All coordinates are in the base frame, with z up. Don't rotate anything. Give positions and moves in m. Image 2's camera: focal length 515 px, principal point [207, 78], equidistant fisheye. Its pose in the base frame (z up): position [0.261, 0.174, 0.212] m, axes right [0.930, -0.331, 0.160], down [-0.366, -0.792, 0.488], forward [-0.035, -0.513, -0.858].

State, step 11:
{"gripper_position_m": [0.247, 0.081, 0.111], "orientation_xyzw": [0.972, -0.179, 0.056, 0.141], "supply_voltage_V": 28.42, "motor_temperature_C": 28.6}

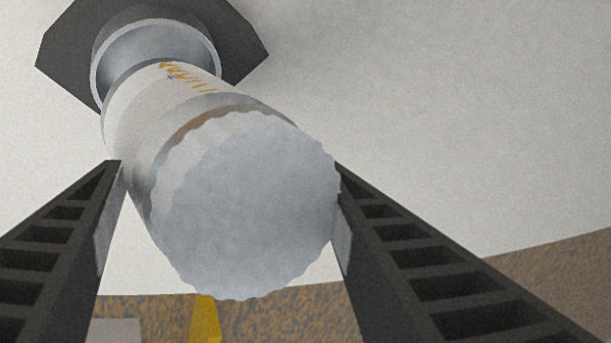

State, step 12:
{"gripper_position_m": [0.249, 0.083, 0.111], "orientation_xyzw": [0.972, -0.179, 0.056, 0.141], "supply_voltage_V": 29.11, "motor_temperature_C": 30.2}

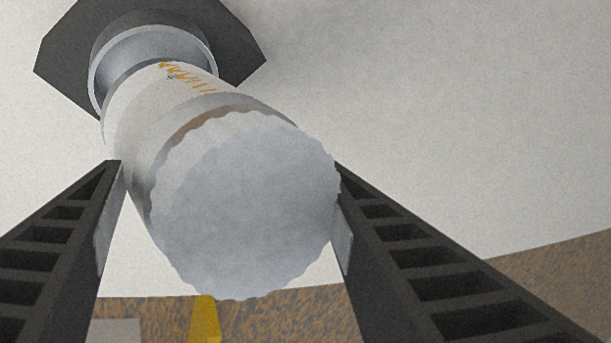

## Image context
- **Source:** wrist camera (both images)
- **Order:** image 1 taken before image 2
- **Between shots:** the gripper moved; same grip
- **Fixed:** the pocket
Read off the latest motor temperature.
30.2 C

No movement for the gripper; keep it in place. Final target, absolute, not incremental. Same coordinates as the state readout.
[0.249, 0.083, 0.111]

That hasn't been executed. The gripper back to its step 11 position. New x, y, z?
[0.247, 0.081, 0.111]
